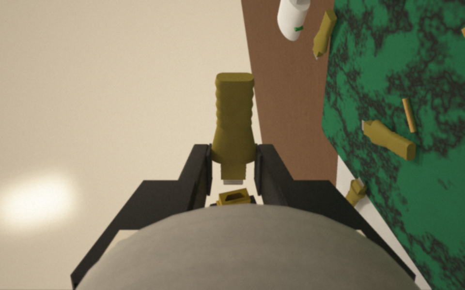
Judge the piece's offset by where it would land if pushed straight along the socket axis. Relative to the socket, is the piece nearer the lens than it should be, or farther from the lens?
Farther
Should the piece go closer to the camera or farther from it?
Closer
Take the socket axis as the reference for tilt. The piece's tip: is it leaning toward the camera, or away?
toward
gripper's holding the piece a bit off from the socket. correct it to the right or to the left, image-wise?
to the right
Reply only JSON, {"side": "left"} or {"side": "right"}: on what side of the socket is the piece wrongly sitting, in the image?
{"side": "left"}
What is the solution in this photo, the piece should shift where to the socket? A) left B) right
B
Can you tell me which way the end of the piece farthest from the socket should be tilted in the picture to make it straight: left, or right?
Right
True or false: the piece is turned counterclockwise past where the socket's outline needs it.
False
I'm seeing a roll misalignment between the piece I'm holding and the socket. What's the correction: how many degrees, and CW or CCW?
16° CCW
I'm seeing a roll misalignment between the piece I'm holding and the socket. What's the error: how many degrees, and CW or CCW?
16° CW
